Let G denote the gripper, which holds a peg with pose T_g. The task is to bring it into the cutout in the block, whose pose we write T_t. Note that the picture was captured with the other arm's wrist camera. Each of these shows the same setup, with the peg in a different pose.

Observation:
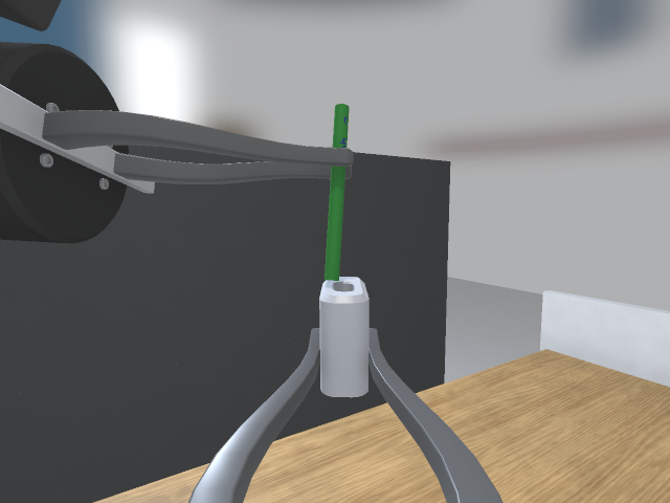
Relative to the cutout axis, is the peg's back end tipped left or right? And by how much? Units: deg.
right, 4°
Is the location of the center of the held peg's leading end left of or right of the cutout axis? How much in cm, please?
left, 0.49 cm
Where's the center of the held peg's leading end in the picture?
(331, 280)

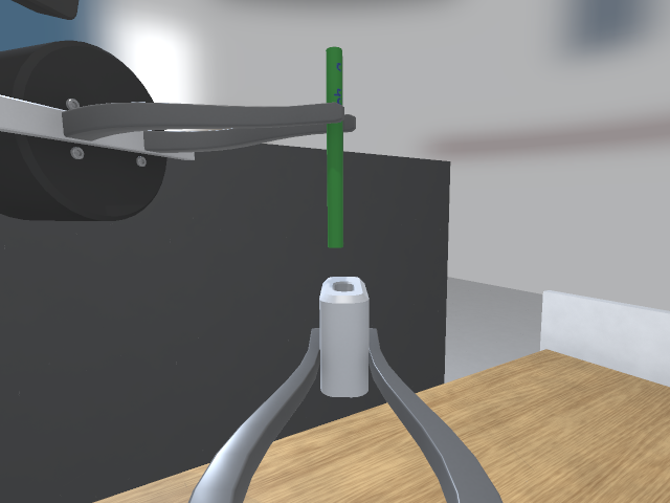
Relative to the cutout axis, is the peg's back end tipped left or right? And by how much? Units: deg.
0°
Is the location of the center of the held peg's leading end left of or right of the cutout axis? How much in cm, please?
left, 0.32 cm
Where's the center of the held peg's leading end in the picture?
(335, 245)

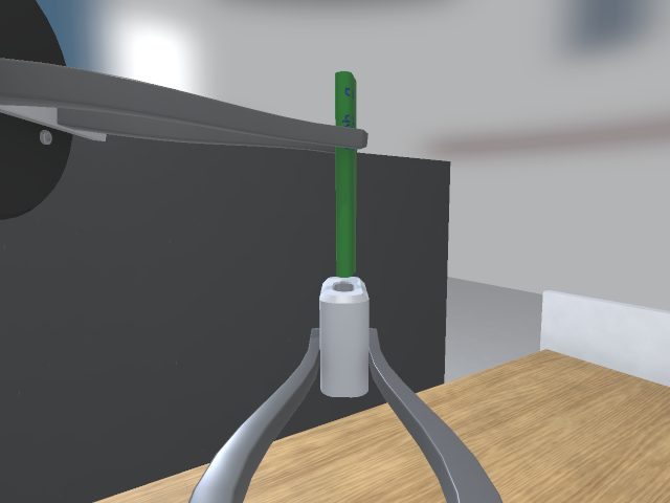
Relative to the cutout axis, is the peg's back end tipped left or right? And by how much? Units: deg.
0°
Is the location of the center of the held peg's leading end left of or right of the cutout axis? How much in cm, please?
right, 0.09 cm
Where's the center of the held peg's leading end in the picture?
(346, 273)

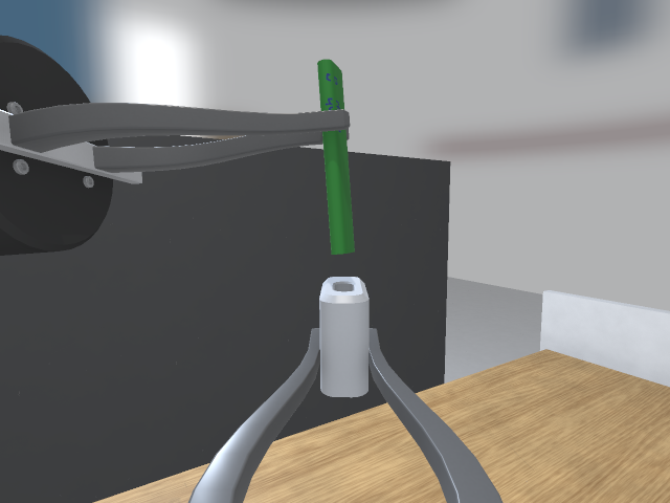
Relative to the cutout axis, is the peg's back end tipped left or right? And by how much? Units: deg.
left, 4°
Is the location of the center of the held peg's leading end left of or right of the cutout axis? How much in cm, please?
left, 0.03 cm
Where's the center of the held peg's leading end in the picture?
(343, 253)

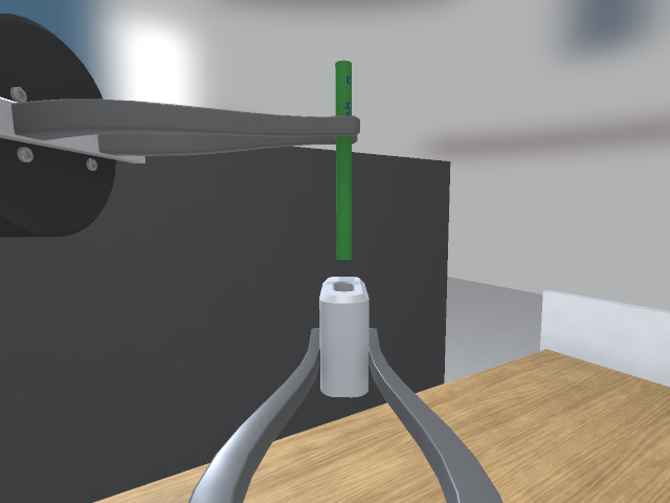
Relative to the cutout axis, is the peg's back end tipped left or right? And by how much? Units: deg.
0°
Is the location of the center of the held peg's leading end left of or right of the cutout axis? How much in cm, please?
0.00 cm
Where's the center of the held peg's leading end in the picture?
(344, 257)

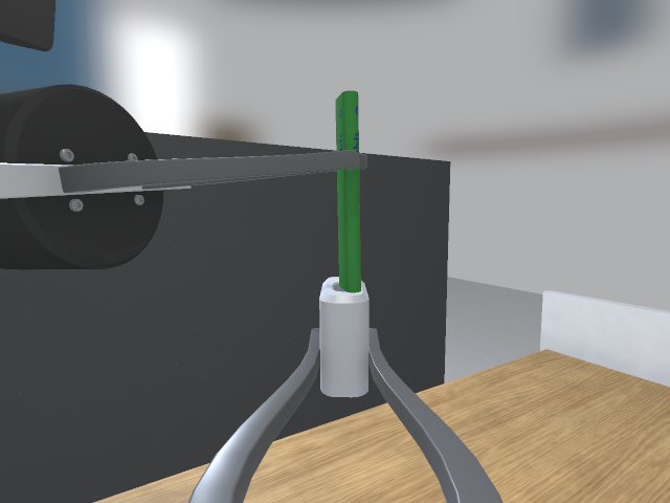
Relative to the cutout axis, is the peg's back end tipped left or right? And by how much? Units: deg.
left, 1°
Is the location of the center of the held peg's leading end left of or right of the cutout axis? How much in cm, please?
right, 0.22 cm
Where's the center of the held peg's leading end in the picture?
(349, 288)

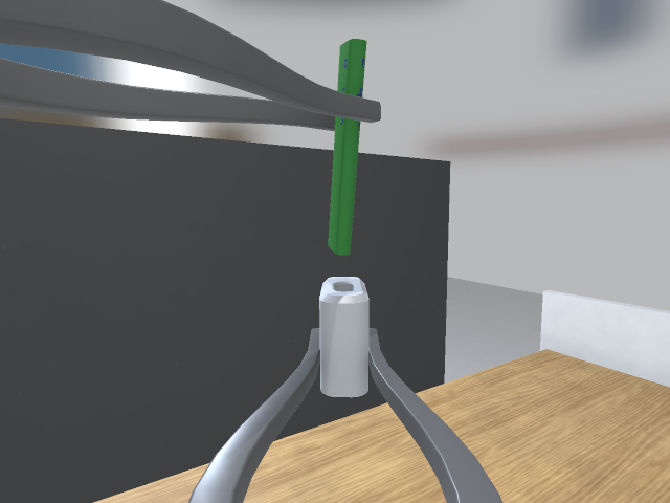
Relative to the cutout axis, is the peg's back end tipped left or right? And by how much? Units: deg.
right, 4°
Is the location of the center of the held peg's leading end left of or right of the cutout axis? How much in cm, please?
left, 0.21 cm
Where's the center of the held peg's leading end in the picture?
(338, 249)
